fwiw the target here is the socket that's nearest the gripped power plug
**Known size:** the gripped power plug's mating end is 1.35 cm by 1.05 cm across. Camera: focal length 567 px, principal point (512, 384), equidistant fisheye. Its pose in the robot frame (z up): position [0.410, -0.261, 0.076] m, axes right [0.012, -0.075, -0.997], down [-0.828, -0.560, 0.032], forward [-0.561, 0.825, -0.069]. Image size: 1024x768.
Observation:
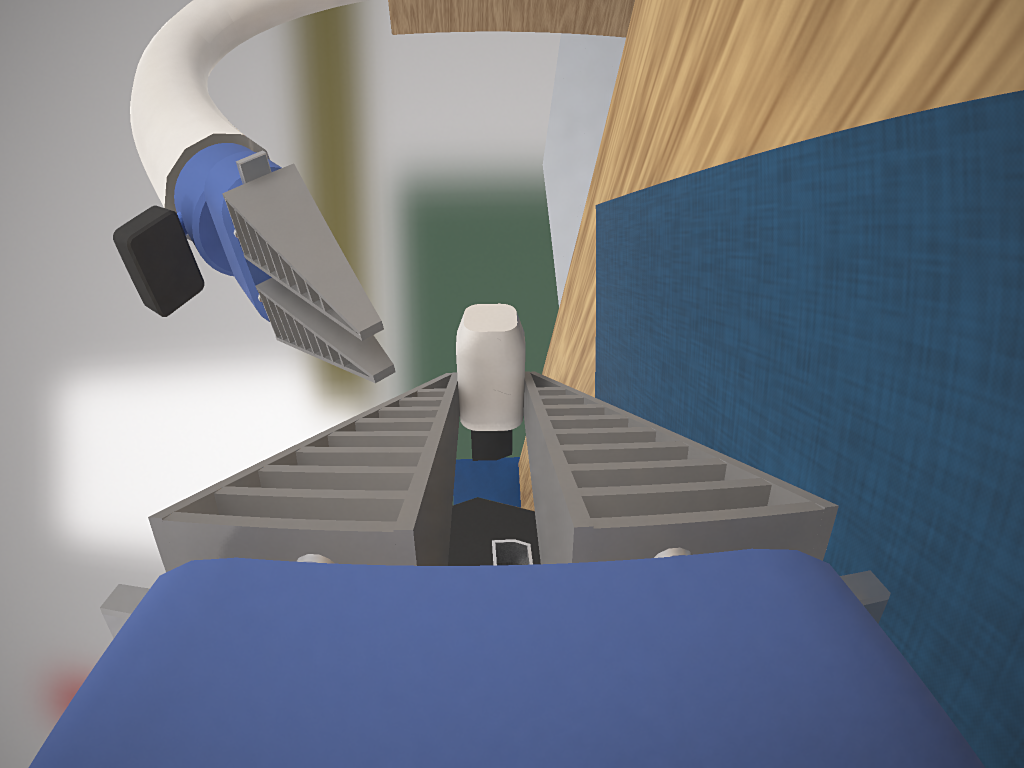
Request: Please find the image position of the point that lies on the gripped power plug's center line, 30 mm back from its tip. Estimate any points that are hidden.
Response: (490, 352)
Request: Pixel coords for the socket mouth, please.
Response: (512, 557)
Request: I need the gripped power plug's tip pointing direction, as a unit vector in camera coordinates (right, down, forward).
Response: [-0.01, 0.78, 0.62]
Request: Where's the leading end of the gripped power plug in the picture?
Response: (492, 443)
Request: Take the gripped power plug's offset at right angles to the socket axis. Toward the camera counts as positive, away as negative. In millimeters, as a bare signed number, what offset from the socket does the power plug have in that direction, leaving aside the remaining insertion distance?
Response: 2.2
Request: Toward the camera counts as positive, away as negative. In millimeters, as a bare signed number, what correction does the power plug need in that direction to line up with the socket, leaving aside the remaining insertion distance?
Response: -2.2
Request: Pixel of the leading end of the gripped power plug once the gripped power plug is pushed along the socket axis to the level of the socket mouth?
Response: (493, 562)
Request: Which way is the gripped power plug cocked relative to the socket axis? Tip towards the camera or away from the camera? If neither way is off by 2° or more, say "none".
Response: Away
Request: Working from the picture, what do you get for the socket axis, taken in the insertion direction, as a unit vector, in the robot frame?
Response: [-1.00, 0.00, 0.00]
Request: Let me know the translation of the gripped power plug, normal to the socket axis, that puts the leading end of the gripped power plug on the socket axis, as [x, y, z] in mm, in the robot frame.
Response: [0.0, 1.8, -6.3]
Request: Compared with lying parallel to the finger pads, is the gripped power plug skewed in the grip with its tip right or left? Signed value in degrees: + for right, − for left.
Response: 0
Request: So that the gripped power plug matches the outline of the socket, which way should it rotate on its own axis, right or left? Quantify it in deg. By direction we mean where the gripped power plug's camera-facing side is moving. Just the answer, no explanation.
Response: Right, 2°
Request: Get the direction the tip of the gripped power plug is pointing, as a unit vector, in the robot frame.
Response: [-1.00, 0.07, -0.01]
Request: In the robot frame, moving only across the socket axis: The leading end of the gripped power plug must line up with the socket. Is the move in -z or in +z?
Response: -z
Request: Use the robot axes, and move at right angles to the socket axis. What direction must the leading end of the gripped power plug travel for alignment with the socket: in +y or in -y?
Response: +y
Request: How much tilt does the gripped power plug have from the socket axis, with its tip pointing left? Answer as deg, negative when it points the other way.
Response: 0
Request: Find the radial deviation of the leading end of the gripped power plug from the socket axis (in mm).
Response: 6.6 mm
